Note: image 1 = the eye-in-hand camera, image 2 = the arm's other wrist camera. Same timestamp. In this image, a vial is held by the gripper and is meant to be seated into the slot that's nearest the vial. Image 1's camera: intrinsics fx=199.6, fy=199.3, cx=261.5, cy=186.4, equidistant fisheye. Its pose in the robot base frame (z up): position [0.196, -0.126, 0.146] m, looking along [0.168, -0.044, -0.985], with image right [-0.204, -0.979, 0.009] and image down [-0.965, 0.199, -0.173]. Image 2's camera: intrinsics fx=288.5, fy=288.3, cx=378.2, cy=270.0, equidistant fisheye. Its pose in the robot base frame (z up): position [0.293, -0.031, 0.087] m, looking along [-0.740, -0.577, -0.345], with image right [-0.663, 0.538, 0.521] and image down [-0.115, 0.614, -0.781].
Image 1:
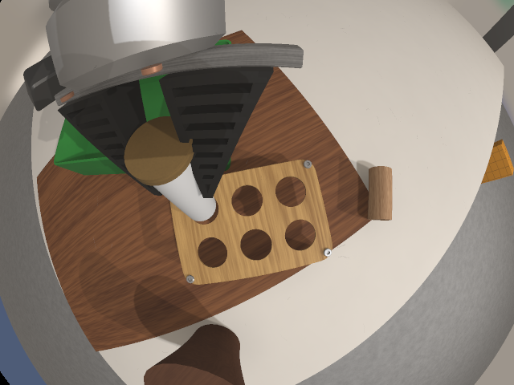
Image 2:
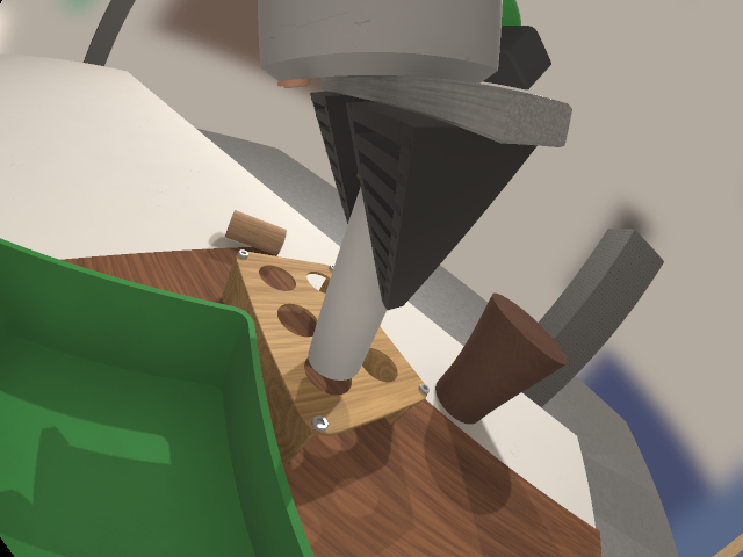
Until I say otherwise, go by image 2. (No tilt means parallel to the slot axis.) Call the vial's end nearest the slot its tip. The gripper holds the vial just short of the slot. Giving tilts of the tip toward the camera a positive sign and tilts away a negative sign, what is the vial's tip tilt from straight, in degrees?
-5°
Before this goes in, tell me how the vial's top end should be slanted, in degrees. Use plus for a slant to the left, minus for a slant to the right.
-11°
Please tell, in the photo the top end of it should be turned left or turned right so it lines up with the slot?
right
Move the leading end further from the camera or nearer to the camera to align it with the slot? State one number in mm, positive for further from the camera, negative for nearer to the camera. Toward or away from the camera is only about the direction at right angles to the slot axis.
1.0
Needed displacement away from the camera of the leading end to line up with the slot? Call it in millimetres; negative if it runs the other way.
1.0
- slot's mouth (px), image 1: (203, 209)
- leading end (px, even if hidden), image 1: (200, 206)
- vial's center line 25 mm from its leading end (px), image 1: (191, 194)
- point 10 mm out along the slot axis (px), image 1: (199, 208)
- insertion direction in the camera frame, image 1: [-0.01, 0.17, 0.98]
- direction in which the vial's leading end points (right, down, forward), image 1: [-0.07, 0.36, 0.93]
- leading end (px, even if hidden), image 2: (333, 361)
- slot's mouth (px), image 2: (328, 373)
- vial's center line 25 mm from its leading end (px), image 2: (350, 316)
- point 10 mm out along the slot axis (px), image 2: (338, 359)
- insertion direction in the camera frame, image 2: [-0.52, 0.78, 0.34]
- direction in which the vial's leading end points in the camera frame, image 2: [-0.34, 0.85, 0.41]
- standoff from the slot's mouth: 8.5 mm
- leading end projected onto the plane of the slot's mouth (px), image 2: (325, 372)
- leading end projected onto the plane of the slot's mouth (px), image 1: (203, 206)
